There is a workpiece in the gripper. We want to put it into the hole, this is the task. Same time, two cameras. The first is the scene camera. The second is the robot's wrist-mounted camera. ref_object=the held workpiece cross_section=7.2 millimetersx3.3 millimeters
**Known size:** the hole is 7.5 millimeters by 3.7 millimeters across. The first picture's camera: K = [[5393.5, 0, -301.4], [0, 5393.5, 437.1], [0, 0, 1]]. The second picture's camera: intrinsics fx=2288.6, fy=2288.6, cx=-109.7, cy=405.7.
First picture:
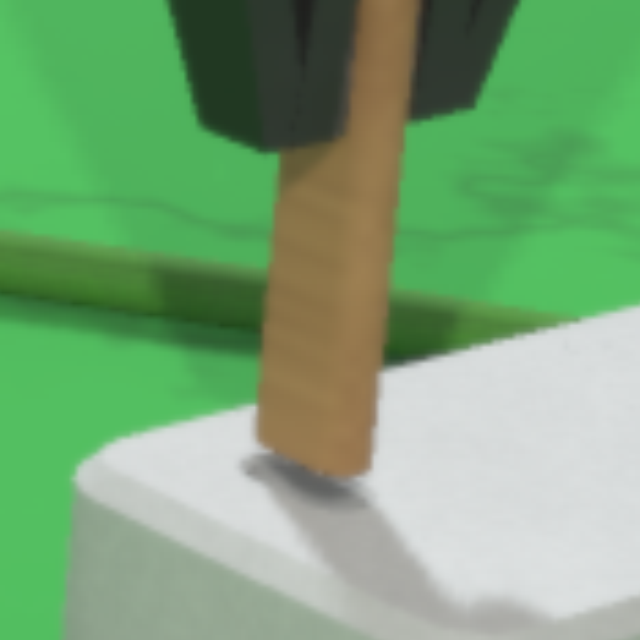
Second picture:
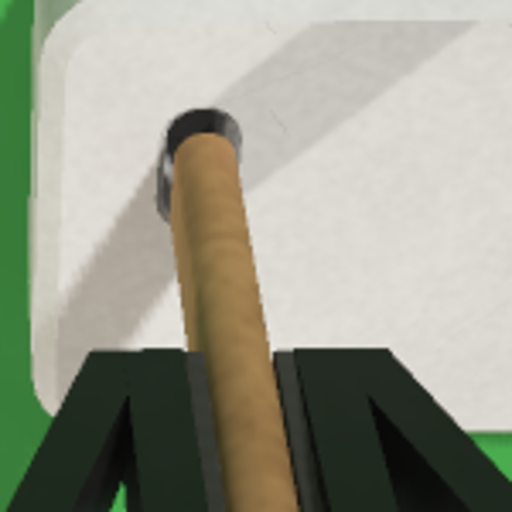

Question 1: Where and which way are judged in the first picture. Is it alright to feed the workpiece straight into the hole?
Yes. It's lined up and straight, so guide it straight in.
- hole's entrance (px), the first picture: (308, 481)
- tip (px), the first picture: (312, 454)
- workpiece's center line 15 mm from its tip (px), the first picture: (338, 173)
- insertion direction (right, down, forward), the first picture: [-0.05, 0.93, 0.37]
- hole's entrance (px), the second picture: (198, 170)
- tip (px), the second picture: (201, 186)
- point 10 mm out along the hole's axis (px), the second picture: (214, 279)
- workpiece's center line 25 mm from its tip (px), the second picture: (249, 493)
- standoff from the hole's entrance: 1.5 mm
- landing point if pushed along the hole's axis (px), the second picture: (199, 170)
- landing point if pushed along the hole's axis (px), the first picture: (309, 481)
